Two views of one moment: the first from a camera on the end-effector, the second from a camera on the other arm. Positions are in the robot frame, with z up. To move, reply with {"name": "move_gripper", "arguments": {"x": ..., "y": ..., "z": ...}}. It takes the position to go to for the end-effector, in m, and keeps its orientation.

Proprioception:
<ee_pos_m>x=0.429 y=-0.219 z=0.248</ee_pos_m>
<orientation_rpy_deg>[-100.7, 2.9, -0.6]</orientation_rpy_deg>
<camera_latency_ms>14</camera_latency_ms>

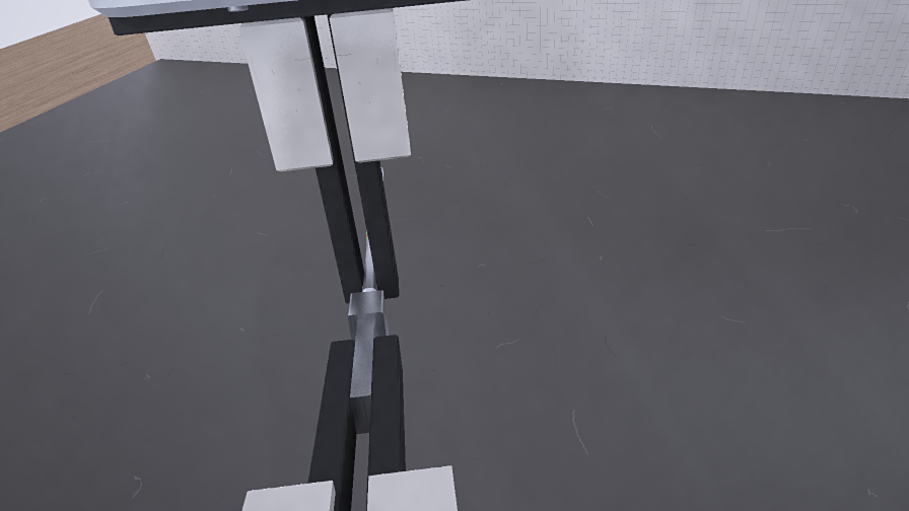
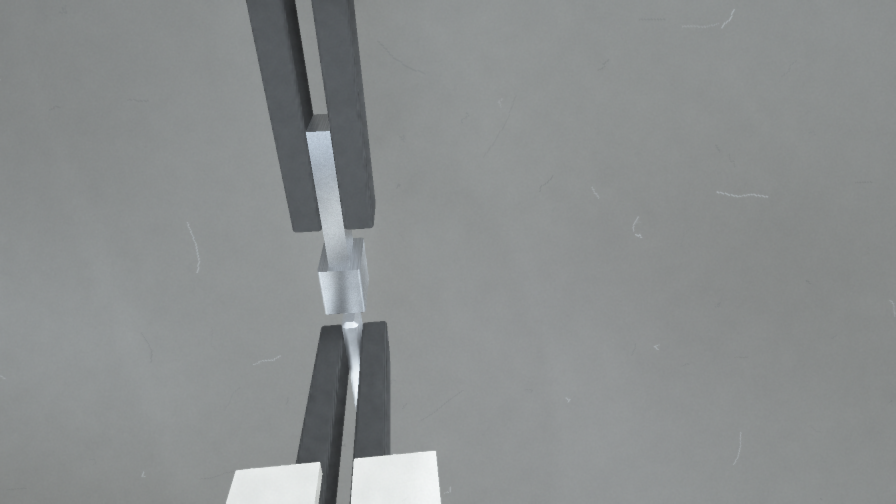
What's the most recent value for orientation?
[-100.7, 2.9, -0.6]
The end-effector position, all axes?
x=0.429 y=-0.219 z=0.248
